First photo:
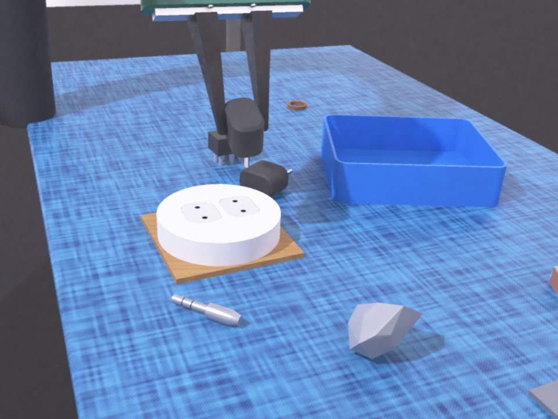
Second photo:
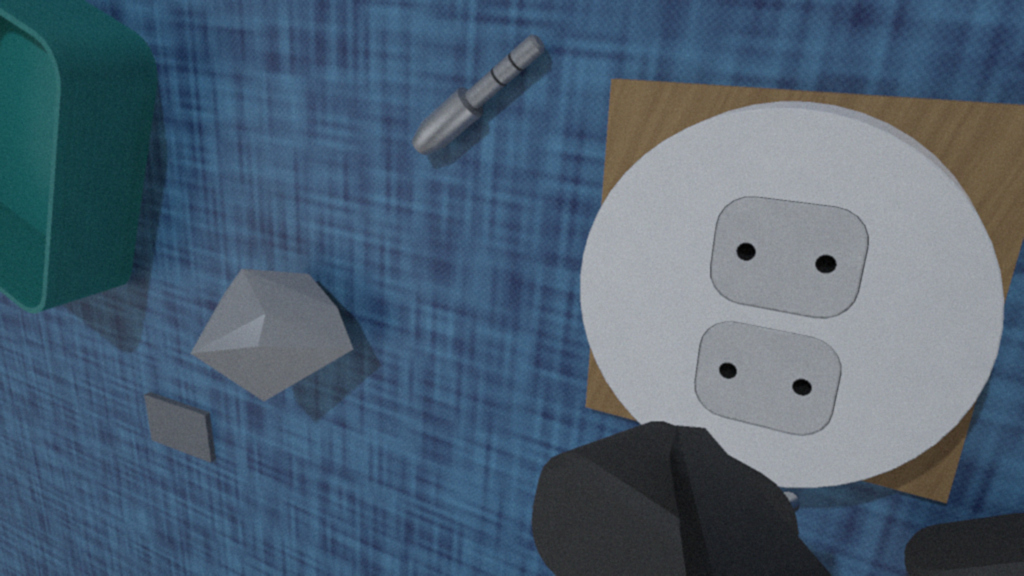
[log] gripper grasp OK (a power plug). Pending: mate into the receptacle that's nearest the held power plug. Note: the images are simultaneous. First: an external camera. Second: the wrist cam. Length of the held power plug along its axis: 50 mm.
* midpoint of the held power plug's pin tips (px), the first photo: [243, 158]
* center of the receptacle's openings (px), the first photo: [239, 206]
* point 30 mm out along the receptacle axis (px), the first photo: [239, 173]
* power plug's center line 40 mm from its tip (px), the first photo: [244, 121]
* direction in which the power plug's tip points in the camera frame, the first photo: [-0.06, 0.64, 0.76]
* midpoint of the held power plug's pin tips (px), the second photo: [749, 478]
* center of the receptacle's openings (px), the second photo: [764, 378]
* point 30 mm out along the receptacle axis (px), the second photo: [745, 430]
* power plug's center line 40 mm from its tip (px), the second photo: [640, 537]
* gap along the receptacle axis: 42.1 mm
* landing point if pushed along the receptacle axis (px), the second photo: [775, 396]
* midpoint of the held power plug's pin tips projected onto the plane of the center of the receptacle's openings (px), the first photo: [242, 203]
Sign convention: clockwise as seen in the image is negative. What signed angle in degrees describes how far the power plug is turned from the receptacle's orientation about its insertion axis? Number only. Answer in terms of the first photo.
-5
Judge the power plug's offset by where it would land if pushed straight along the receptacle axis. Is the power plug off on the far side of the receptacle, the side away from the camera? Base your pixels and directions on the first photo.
Yes
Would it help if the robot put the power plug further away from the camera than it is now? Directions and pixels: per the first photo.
No
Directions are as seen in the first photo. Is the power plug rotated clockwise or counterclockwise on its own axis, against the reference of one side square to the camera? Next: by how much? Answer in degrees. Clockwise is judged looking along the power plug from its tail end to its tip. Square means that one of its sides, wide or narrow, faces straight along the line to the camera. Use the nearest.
counterclockwise, 18°
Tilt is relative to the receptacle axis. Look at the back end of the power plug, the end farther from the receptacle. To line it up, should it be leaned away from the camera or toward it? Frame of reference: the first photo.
Away
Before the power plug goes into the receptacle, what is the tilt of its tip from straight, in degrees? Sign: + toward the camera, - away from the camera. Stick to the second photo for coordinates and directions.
-6°
